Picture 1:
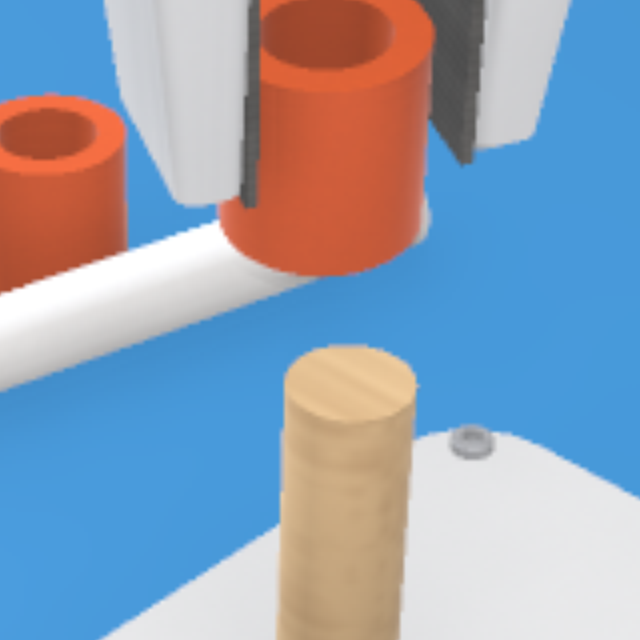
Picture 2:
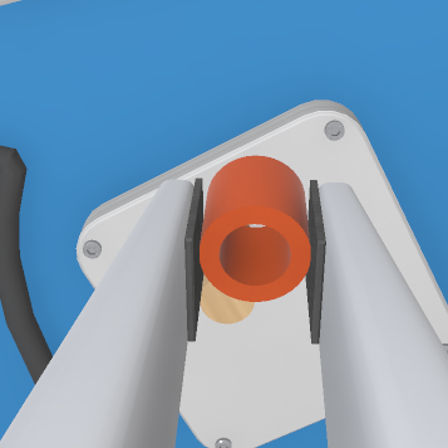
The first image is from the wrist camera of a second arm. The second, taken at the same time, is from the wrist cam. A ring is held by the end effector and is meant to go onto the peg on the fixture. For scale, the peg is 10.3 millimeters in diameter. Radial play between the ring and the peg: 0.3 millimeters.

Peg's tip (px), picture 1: (350, 382)
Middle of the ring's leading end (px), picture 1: (319, 217)
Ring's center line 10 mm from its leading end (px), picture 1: (323, 119)
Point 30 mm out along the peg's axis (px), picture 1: (368, 42)
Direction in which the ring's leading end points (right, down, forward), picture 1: [0.07, 0.74, 0.66]
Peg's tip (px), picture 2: (227, 300)
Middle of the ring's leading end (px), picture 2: (256, 199)
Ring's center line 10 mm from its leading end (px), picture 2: (255, 228)
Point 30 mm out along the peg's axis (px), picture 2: (226, 402)
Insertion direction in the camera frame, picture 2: [-0.01, -0.39, 0.92]
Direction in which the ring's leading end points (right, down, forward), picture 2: [0.02, -0.46, 0.89]
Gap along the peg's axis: 1.8 mm
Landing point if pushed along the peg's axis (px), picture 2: (255, 195)
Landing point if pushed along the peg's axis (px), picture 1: (319, 234)

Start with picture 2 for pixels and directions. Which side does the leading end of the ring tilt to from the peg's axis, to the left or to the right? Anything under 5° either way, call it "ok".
ok

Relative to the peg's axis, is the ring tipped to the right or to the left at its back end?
Left

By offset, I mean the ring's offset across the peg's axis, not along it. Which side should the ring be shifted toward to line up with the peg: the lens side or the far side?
the far side

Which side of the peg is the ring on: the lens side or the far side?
the lens side

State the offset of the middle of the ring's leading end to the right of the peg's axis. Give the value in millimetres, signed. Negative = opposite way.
5.6

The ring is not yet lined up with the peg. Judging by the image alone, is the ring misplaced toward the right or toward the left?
Toward the right

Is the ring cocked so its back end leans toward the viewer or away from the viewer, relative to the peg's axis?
Away

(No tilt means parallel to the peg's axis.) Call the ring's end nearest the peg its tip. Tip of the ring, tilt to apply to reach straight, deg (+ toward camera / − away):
-4.3°

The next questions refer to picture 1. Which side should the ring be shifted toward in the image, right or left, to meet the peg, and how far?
Right, 3.1 mm

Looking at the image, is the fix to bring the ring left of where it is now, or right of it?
The fix is to bring it right.

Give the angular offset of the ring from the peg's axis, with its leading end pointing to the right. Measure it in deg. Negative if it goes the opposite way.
0.4
